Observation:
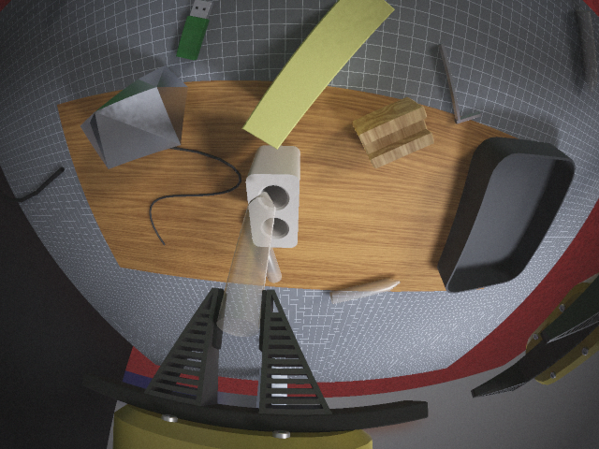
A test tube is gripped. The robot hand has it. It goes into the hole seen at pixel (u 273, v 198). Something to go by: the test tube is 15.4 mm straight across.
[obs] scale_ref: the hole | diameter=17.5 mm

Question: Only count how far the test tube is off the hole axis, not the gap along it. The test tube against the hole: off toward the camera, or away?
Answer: toward the camera

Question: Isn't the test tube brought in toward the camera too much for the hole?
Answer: Yes

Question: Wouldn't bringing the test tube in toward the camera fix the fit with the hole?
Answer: No

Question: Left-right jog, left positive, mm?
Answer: -5.7 mm

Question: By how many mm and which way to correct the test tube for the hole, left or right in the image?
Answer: 5.7 mm right
